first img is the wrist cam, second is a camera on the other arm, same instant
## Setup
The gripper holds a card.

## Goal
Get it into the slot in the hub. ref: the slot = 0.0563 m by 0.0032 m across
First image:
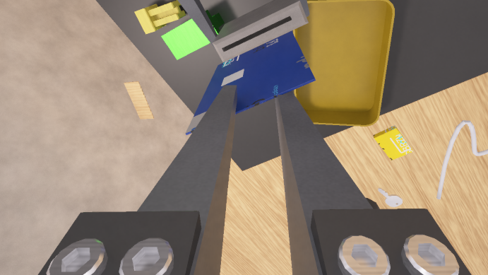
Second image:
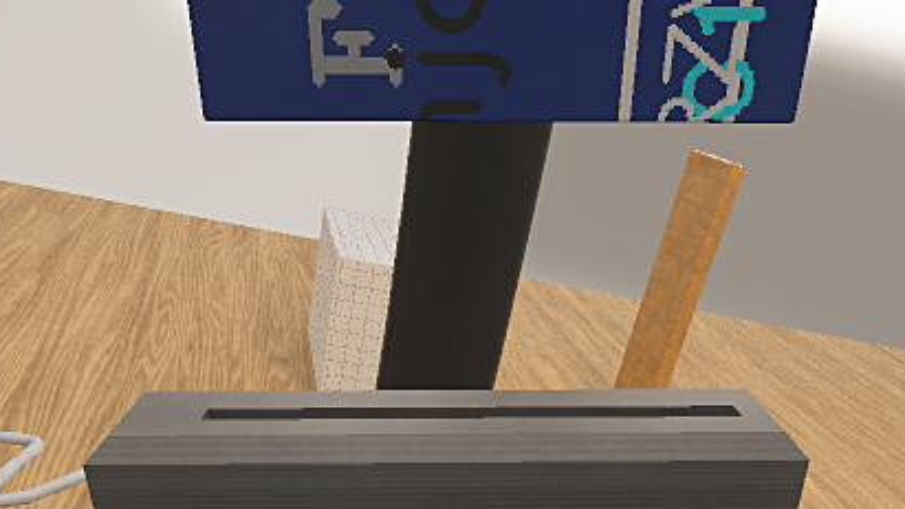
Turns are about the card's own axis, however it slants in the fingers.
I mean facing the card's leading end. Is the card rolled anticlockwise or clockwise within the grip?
clockwise

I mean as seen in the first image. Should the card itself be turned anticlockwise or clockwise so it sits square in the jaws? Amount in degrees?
26° clockwise
